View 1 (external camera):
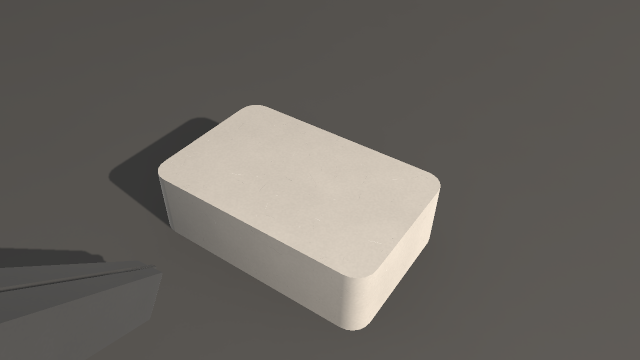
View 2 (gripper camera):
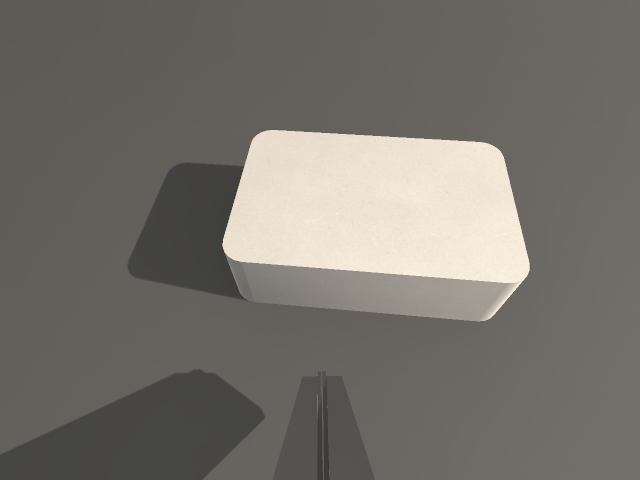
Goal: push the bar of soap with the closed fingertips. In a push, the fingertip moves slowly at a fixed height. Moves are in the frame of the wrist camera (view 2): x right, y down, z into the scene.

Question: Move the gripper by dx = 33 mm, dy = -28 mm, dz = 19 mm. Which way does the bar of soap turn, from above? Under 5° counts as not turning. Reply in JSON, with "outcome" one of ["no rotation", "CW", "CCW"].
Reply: {"outcome": "CCW"}

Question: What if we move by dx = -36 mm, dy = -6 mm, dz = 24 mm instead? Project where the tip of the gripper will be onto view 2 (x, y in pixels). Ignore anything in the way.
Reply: (194, 343)
